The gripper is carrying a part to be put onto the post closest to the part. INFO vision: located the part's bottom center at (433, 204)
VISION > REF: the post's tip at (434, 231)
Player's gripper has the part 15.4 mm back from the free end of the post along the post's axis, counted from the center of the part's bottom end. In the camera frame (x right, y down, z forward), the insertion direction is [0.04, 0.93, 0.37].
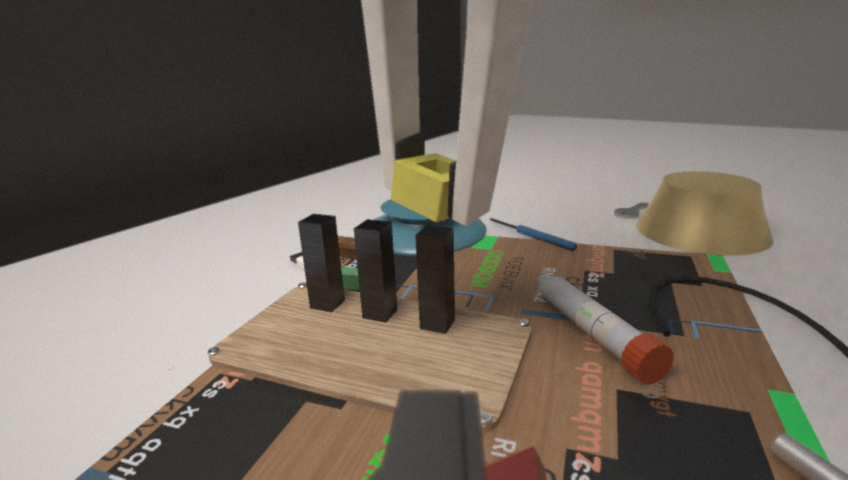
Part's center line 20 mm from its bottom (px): (439, 168)
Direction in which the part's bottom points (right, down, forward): [-0.14, 0.89, 0.44]
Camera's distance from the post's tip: 26.5 cm
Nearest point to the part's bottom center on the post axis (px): (433, 204)
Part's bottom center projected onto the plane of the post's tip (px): (434, 231)

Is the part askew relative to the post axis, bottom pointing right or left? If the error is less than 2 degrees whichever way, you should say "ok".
Left

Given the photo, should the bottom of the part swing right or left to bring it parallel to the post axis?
Right

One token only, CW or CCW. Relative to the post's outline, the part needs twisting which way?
CCW

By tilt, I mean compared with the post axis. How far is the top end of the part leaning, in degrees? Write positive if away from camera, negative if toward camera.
-4.4°

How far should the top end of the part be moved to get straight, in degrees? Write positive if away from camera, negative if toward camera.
+4.4°
